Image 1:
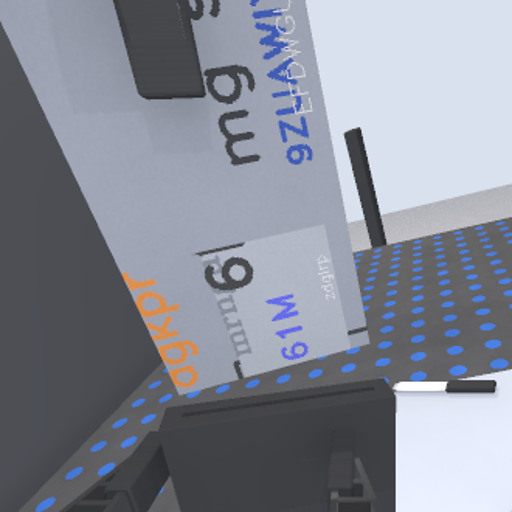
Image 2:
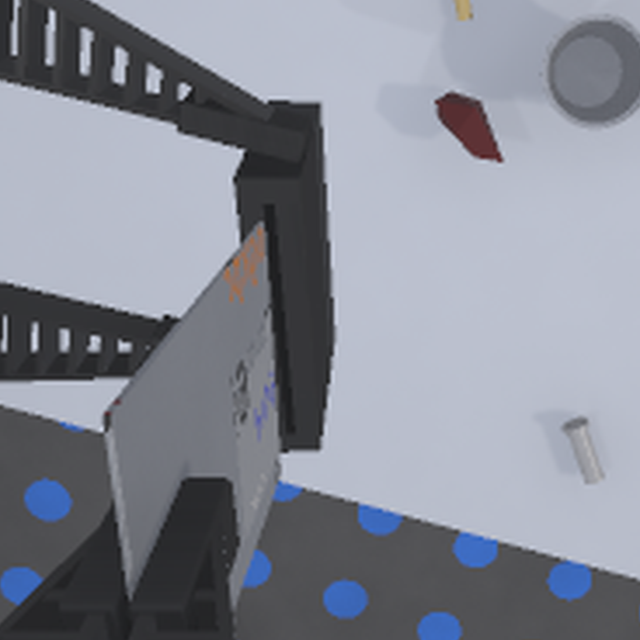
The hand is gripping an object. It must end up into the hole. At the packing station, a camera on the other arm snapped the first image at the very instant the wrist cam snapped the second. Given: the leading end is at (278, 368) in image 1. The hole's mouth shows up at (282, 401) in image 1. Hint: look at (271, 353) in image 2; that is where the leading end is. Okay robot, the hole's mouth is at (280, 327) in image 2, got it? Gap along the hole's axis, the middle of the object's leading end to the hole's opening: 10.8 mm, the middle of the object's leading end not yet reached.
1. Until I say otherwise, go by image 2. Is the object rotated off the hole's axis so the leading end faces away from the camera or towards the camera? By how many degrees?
away, 8°
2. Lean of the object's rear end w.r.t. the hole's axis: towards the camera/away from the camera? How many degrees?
towards, 8°
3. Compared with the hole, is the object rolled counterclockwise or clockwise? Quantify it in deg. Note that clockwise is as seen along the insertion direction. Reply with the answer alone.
0°
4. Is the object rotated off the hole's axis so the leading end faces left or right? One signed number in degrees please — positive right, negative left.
5
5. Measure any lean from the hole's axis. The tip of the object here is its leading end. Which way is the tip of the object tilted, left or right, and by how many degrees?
Right, 5 degrees
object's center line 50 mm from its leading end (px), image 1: (215, 175)
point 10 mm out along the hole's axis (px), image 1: (278, 370)
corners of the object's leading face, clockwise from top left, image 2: (260, 228), (265, 228), (281, 466), (276, 466)
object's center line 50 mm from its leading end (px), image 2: (211, 475)
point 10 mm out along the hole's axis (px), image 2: (274, 351)
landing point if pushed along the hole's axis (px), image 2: (277, 327)
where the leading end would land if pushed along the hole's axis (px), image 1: (282, 402)
